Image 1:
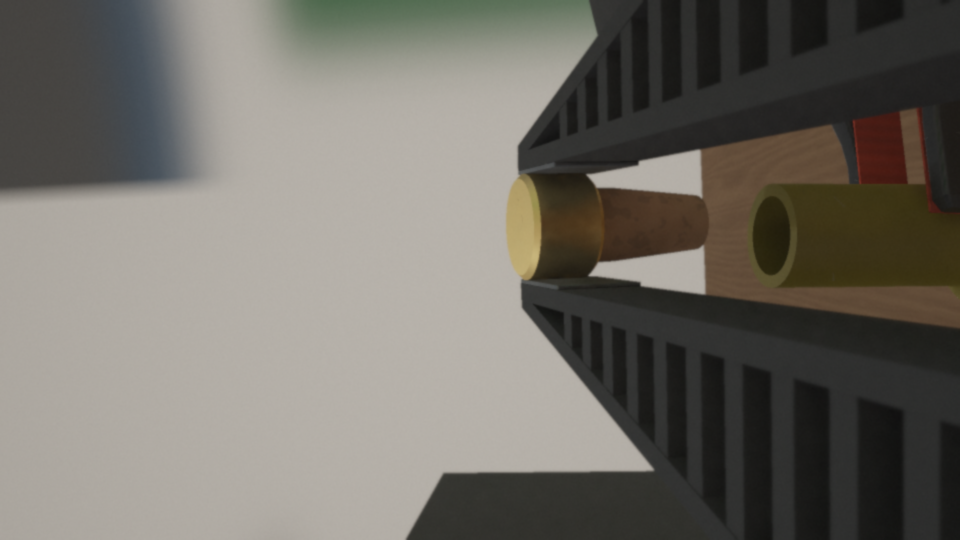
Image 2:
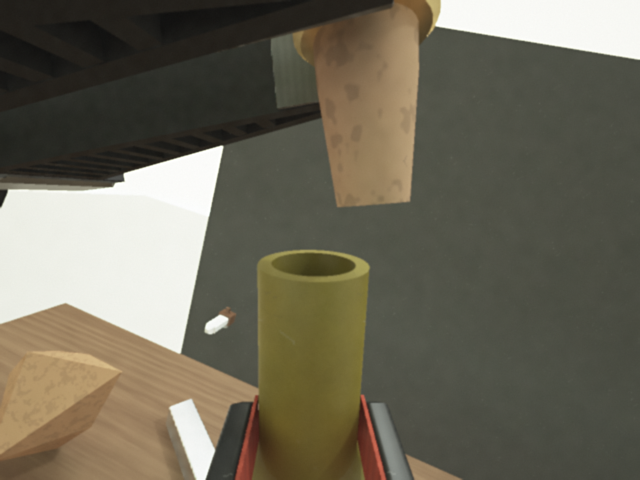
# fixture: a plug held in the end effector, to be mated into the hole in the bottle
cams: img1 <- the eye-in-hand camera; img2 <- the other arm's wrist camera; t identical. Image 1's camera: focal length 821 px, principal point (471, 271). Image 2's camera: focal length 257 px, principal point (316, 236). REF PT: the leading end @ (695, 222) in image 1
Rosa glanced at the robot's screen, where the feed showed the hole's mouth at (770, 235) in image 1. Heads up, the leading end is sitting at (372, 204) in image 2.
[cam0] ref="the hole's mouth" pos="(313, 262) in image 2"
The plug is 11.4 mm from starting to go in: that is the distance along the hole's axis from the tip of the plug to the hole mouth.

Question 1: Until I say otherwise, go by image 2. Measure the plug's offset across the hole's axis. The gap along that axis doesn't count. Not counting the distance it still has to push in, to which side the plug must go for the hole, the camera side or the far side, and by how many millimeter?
To the far side, 4.1 mm.
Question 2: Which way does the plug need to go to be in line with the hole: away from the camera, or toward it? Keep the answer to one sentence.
It needs to go away from the camera.
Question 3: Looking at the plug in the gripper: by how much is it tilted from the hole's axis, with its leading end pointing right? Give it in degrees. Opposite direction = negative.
7
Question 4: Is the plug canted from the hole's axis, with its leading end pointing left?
no
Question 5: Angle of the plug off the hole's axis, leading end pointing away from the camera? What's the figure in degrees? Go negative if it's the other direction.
-2
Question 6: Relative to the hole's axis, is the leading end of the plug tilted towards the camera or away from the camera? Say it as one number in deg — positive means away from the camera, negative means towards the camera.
-2
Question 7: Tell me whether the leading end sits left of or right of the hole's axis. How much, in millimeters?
right, 9.5 mm
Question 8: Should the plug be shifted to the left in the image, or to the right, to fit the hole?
It should be shifted to the left.
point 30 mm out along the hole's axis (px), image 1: (621, 236)
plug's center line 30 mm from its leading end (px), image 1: (556, 226)
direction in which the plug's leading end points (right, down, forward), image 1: [0.97, -0.04, 0.23]
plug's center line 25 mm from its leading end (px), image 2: (363, 33)
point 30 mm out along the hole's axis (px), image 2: (319, 87)
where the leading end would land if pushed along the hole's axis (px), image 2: (367, 272)
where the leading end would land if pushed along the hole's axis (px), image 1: (747, 222)
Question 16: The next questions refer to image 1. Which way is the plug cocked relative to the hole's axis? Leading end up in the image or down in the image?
up
